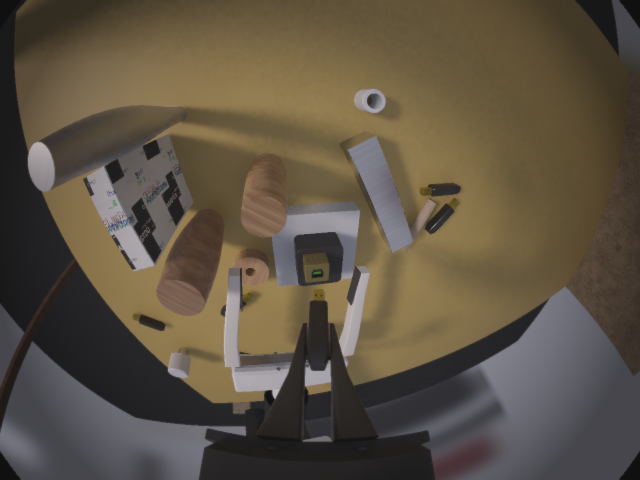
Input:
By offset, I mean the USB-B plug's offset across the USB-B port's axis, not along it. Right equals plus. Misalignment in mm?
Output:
-2 mm

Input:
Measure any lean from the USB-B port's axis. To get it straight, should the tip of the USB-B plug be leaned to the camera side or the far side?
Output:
Lean it 2° to the camera side.

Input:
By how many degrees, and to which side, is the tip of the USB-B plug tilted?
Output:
10° to the right

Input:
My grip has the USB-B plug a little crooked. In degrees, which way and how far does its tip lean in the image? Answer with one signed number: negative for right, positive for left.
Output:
-10°

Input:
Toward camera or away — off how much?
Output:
22 mm toward the camera.

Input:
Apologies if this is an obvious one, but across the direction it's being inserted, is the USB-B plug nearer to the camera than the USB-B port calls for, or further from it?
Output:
nearer

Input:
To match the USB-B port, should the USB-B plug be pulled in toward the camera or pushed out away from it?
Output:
Pushed out
